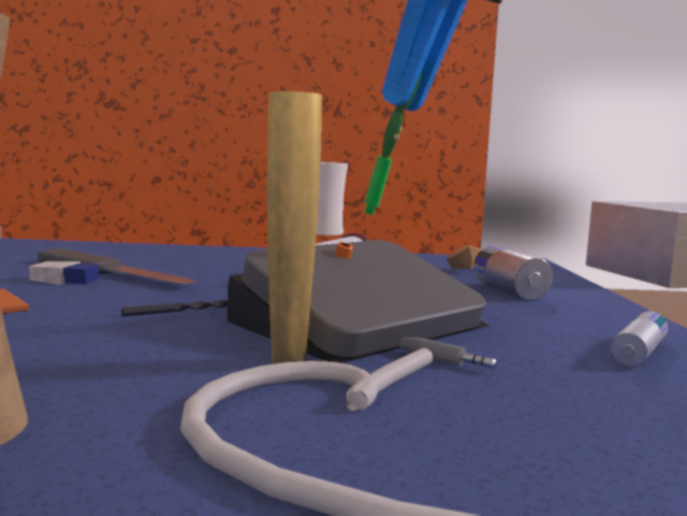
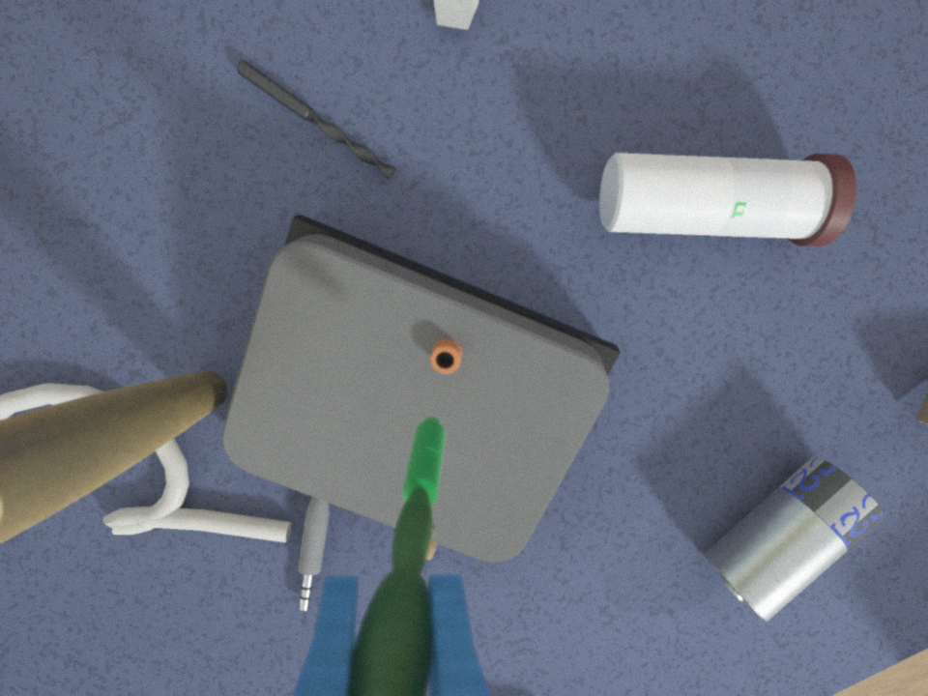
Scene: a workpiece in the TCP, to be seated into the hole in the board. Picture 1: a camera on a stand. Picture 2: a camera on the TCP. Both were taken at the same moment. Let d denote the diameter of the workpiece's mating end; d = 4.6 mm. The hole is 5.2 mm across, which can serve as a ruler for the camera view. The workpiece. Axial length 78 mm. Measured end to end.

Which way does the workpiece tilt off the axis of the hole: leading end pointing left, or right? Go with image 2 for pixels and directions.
Left
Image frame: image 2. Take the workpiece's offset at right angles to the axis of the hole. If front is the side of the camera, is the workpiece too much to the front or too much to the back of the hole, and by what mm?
Too much to the back, 8.4 mm.
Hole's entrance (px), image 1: x=345, y=244
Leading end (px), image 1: x=368, y=213
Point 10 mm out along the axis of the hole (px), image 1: x=350, y=226
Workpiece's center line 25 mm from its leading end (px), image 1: x=383, y=164
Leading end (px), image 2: x=431, y=423
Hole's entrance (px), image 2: x=444, y=360
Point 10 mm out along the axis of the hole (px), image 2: x=440, y=375
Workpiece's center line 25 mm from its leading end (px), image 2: x=421, y=484
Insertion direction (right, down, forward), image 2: [0.07, -0.36, 0.93]
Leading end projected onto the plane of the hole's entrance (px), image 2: x=441, y=388
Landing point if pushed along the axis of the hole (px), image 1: x=358, y=251
